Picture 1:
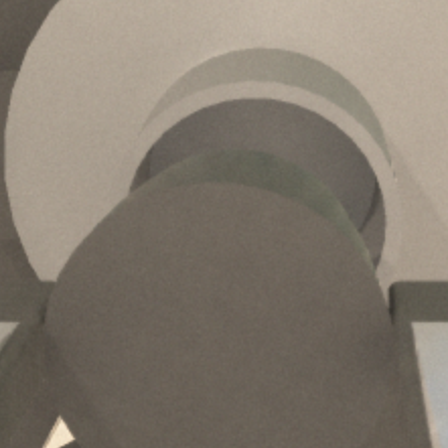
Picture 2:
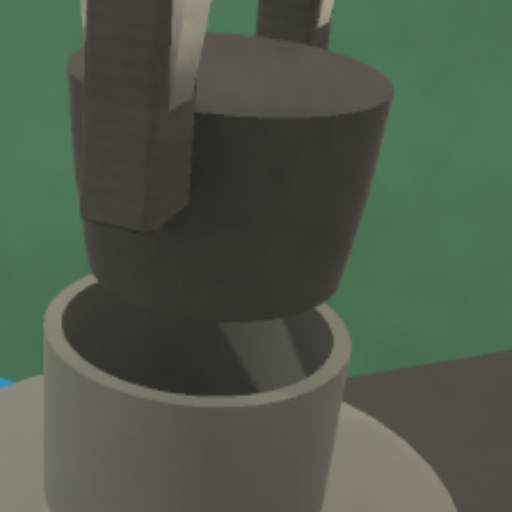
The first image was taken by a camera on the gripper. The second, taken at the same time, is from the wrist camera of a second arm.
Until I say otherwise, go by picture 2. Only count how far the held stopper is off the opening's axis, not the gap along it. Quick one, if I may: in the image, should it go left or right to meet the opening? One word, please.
left
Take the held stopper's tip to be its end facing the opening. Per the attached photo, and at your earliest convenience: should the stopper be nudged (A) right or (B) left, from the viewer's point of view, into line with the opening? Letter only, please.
B
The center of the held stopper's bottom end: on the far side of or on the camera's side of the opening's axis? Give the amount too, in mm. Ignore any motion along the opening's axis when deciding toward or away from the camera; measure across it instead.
2 mm to the camera's side
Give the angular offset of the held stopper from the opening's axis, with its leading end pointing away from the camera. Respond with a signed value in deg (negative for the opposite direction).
1.0
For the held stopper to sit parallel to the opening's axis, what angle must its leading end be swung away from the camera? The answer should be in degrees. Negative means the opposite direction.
-1.0
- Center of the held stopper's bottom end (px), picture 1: (237, 268)
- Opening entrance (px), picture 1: (255, 225)
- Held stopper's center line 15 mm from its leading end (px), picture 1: (226, 317)
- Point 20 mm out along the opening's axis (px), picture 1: (247, 282)
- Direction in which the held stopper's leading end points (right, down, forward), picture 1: [0.00, -0.19, 0.98]
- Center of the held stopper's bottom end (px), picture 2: (214, 261)
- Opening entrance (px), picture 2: (198, 324)
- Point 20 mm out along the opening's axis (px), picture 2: (211, 174)
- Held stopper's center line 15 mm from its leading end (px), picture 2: (225, 141)
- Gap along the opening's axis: 10 mm
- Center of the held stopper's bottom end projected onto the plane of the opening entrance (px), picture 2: (207, 334)
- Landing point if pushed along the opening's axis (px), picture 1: (242, 240)
